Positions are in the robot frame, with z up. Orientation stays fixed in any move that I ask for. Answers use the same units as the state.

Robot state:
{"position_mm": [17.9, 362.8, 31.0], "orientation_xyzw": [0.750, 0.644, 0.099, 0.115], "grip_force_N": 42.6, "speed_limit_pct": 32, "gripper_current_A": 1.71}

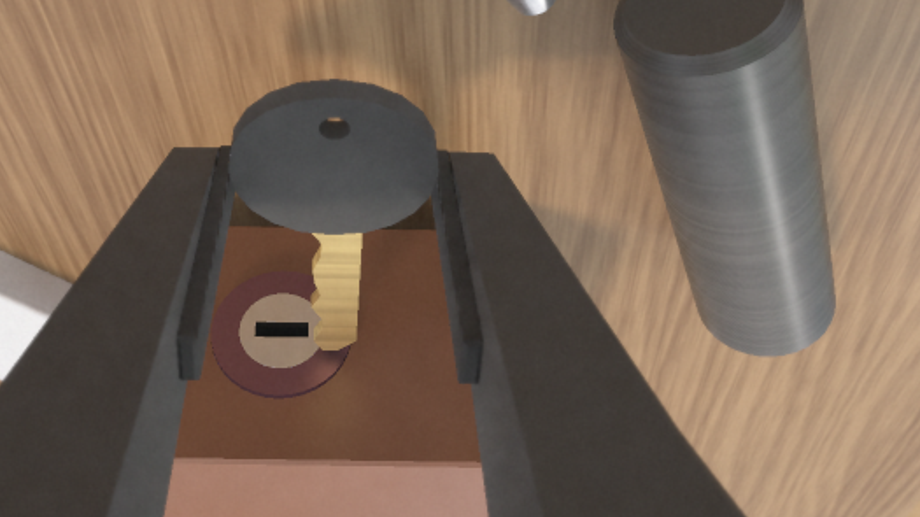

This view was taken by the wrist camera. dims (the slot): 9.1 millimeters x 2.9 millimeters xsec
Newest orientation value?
[0.750, 0.644, 0.099, 0.115]

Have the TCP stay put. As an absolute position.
[17.9, 362.8, 31.0]
